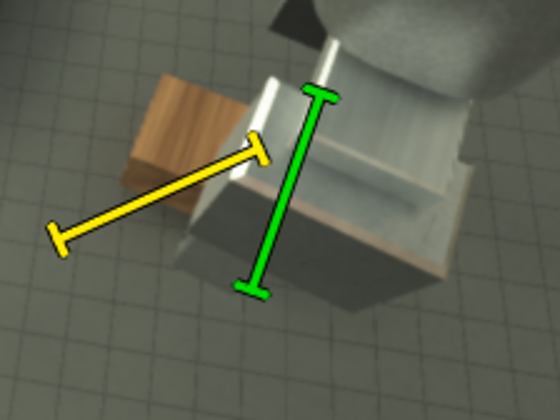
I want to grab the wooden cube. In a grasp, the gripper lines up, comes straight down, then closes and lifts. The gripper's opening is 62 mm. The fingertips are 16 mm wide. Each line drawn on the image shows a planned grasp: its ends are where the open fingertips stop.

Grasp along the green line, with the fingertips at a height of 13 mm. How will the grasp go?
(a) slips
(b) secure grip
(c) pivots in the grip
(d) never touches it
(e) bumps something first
d
